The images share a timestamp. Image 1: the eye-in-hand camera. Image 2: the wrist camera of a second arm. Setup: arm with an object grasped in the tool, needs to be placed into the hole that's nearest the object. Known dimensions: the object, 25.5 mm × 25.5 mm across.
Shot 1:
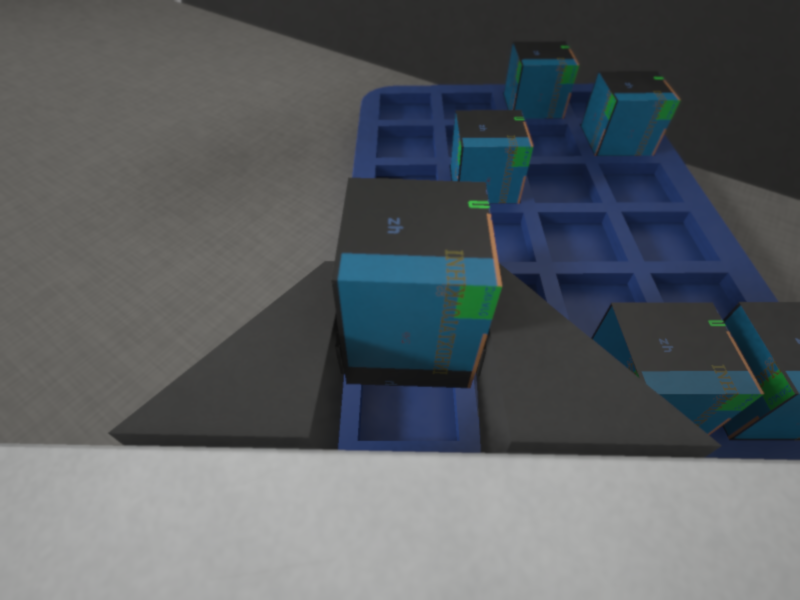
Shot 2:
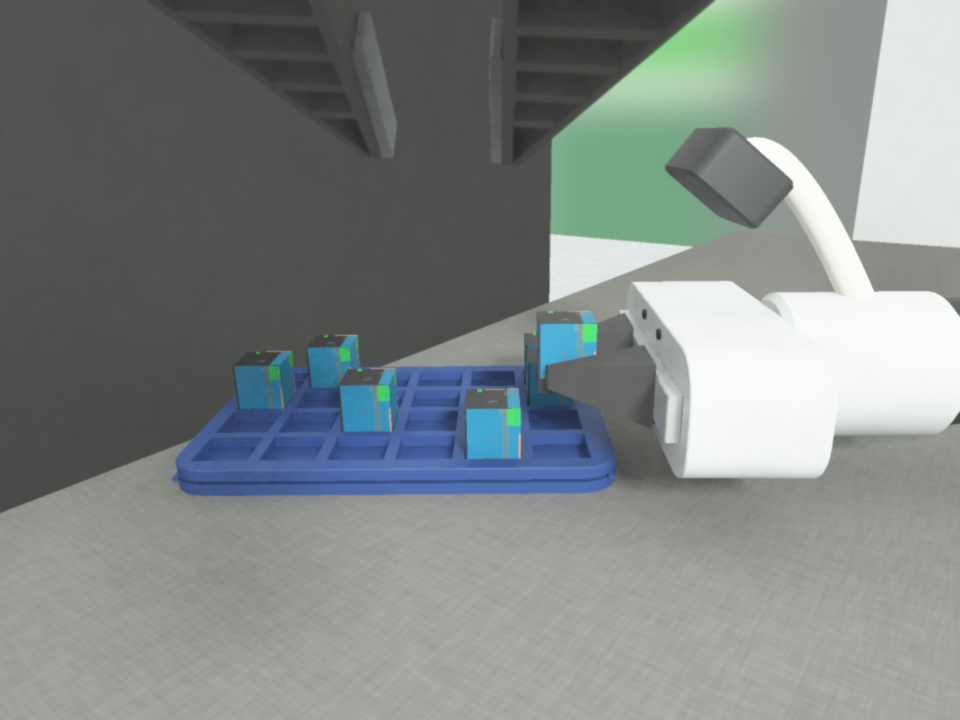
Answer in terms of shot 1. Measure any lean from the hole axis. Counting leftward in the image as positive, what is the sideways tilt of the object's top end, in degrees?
-2°

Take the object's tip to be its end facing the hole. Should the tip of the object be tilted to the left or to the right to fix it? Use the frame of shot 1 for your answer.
The tip should be tilted to the right.

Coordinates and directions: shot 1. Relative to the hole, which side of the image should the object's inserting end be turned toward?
Right

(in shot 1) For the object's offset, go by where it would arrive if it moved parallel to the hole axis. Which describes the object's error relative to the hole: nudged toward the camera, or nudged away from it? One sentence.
It's nudged toward the camera.
